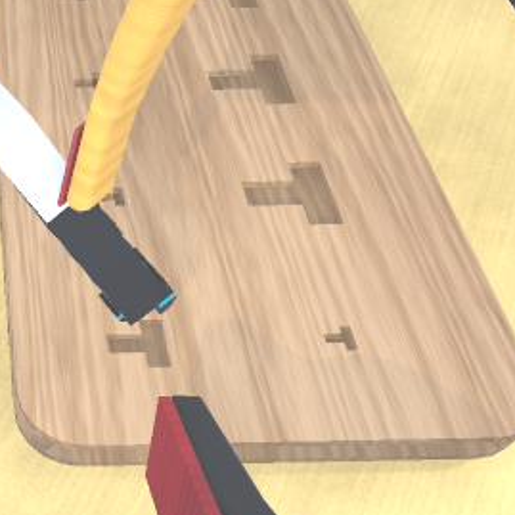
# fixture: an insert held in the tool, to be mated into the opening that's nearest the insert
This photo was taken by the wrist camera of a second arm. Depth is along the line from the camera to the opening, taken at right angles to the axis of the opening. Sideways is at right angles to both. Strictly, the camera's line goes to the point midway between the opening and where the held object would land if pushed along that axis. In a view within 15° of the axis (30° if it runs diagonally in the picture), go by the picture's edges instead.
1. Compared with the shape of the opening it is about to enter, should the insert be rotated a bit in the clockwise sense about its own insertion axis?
Yes
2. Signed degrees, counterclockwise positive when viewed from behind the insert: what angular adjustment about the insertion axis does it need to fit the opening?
-22
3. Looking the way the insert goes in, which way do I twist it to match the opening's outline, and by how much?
Clockwise, 22°
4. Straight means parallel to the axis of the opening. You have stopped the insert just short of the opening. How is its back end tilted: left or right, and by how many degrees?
Left, 31°
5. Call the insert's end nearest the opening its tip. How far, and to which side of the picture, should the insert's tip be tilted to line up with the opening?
31° to the left
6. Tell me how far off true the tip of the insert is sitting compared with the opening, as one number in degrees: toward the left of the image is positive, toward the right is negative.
-31°
